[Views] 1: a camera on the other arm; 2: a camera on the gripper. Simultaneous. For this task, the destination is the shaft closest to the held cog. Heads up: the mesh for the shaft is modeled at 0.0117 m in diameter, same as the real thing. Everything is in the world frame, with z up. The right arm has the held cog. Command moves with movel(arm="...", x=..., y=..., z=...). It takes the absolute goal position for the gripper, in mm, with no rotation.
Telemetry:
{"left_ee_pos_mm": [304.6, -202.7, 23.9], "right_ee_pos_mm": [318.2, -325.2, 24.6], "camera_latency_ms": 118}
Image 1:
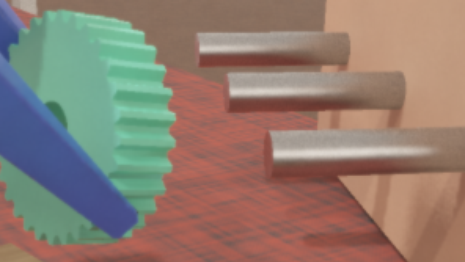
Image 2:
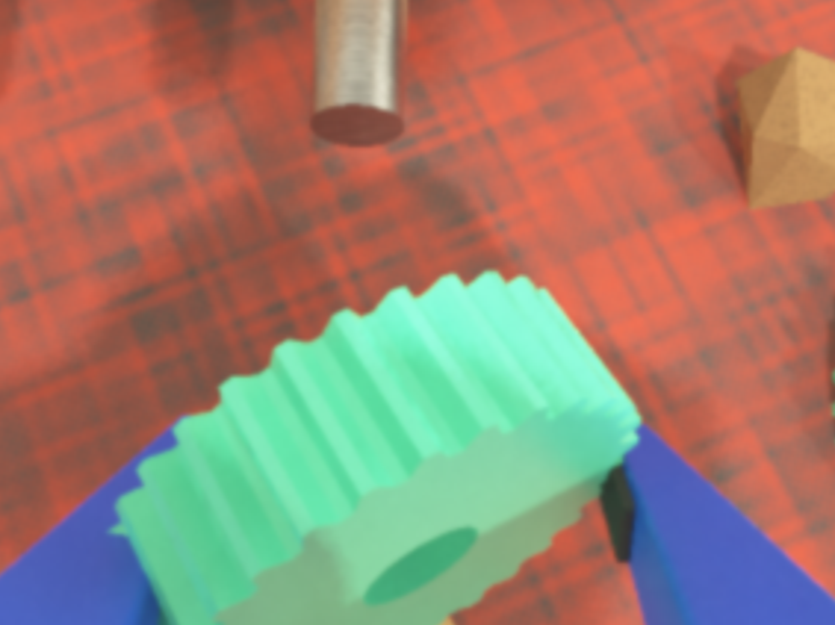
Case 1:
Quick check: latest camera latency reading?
118 ms
